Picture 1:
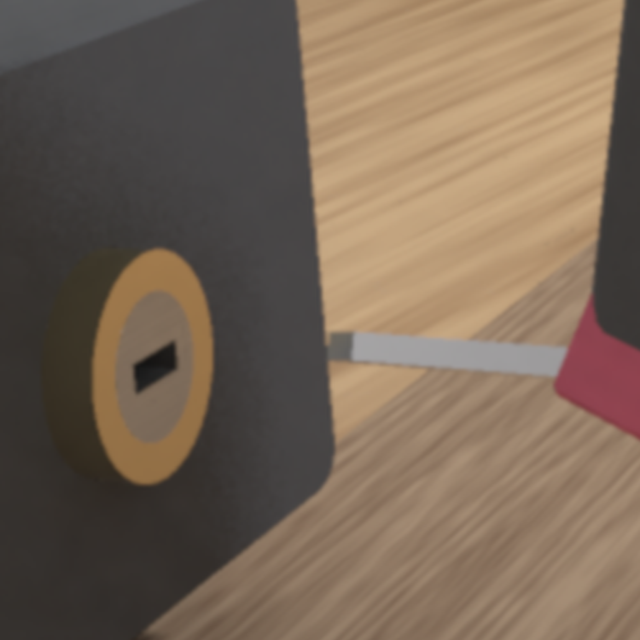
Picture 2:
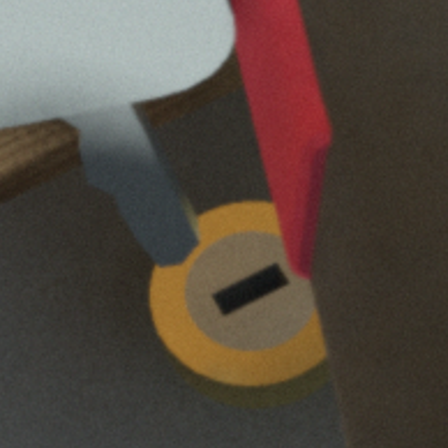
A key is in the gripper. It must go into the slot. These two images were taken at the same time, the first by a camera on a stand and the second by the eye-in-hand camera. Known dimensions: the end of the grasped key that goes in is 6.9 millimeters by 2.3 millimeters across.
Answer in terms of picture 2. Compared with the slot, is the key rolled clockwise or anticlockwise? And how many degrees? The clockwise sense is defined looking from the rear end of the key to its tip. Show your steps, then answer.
Across its tip, its midline runs from (159, 256) to (181, 252)
Matched to the slot, that would run from (160, 260) to (180, 249)
So it's rolled about 23° clockwise
Answer: 23° clockwise
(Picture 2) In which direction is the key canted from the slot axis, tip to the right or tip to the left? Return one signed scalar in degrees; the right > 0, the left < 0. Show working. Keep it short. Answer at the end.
Tip at (170, 254)
30 mm back along its center line: (64, 58)
If it were straight, that would be at (109, 50)
The difference has a component of 46.1 px to the left
At about 13.44 px/mm, that's 46.1 / 13.44 = 3.4 mm
Its rear end leans asin(3.4 / 30) = 7° that way, so its tip points to the right
Answer: 7
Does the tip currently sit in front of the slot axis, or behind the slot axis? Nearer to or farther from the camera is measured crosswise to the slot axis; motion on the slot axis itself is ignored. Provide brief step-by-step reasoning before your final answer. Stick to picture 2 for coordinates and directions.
Picture 2: tip at (170, 254), slot at (250, 289)
Picture 1: tip at (332, 346), slot at (155, 366)
Let g be the gap along the axis, d the offset away from picture 2's camera, and s the offset to the right in picture 2
s ≈ -6.4 mm
In picture 2 it looks 4.3 mm out along the axis: 0.48 g + 0.87 d + 0.04 s = 4.3
In picture 1 it looks 14.7 mm out along the axis: 0.86 g + 0.05 d - 0.5 s = 14.7
Solving: g = 13.5 mm, d = -2.2 mm
Answer: in front
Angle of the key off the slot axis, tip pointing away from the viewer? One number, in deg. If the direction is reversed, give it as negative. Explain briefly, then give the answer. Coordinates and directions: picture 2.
If it were straight, the key would be seen about 31° from end-on
It's seen about 33° from end-on
Its rear end leans 33 - 31 = 2° away from the viewer, so its tip points toward the viewer
Answer: -2
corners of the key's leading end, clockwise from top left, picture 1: (329, 332), (337, 334), (335, 361), (326, 359)
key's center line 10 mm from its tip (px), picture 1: (446, 355)
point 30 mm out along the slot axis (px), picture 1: (486, 392)
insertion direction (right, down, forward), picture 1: [-0.87, -0.05, 0.49]
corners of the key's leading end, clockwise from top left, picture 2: (158, 245), (180, 241), (182, 264), (159, 268)
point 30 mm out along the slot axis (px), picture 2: (210, 110)
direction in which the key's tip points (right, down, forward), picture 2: [0.33, 0.63, 0.70]
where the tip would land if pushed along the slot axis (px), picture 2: (190, 324)
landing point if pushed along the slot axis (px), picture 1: (193, 337)
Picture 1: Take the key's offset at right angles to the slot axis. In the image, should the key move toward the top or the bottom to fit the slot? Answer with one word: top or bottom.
bottom
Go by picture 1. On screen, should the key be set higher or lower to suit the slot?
lower
